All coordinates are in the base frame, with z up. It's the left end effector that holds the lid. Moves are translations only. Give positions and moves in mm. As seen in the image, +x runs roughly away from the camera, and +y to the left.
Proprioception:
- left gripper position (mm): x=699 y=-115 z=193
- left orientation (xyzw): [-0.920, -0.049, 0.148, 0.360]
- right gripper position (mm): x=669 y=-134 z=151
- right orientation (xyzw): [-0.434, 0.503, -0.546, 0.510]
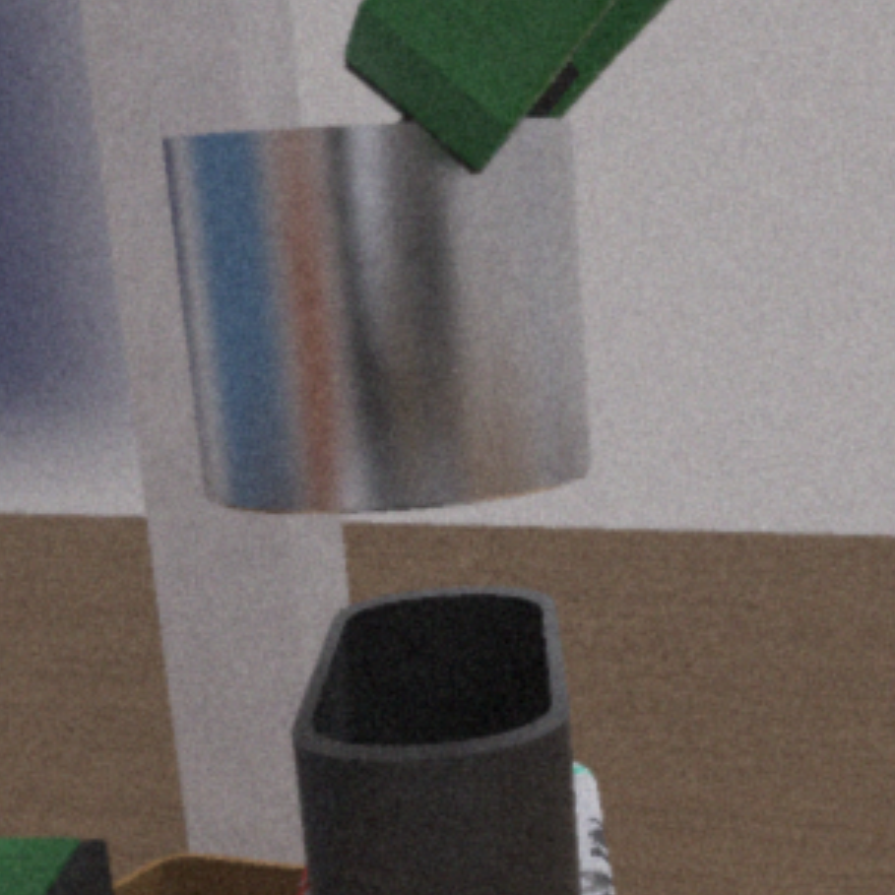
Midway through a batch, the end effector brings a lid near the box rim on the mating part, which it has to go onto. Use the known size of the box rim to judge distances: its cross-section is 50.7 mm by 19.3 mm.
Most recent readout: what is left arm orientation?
[-0.920, -0.049, 0.148, 0.360]
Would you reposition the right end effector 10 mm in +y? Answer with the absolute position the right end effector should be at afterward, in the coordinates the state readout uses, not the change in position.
x=669 y=-124 z=151
